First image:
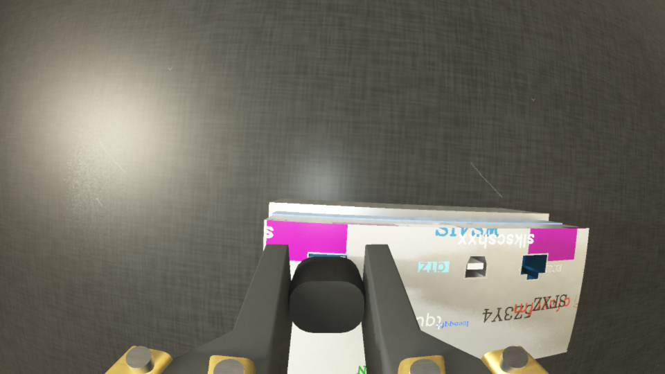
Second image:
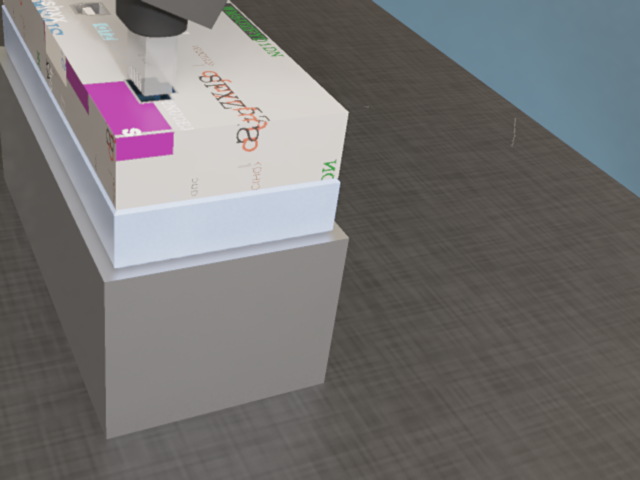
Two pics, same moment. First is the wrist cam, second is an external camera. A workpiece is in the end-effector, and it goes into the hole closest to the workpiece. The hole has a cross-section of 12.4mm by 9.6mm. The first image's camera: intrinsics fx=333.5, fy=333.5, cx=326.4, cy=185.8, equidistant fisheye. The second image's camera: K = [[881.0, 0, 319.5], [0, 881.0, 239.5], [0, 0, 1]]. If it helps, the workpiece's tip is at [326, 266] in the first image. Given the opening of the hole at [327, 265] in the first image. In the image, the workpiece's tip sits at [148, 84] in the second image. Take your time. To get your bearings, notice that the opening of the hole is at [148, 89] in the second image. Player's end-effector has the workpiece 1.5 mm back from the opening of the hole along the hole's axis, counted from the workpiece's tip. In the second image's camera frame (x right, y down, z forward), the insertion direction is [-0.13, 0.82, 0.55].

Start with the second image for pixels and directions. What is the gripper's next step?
Roll the workpiece 3 degrees clockwise, as seen from its rear end. Then guide it straight in.
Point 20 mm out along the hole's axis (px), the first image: [329, 282]
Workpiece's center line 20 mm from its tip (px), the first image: [326, 285]
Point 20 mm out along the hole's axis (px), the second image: [150, 6]
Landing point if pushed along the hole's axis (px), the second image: [148, 90]
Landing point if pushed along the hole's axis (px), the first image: [326, 265]
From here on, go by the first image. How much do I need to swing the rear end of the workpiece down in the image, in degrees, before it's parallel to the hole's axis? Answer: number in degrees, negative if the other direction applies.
-1
